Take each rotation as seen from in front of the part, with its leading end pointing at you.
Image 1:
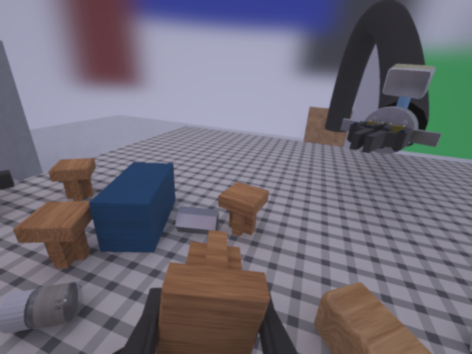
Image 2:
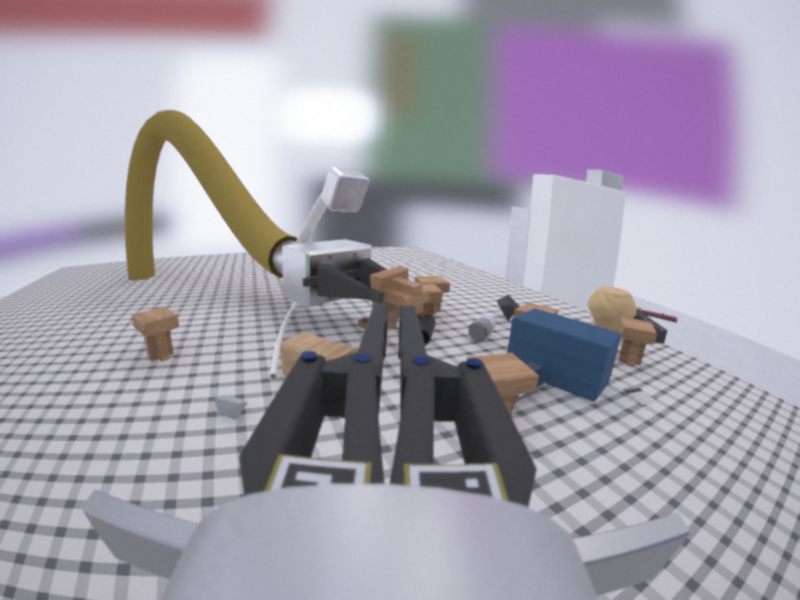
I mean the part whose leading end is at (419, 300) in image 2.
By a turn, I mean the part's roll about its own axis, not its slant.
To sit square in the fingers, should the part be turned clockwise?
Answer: yes
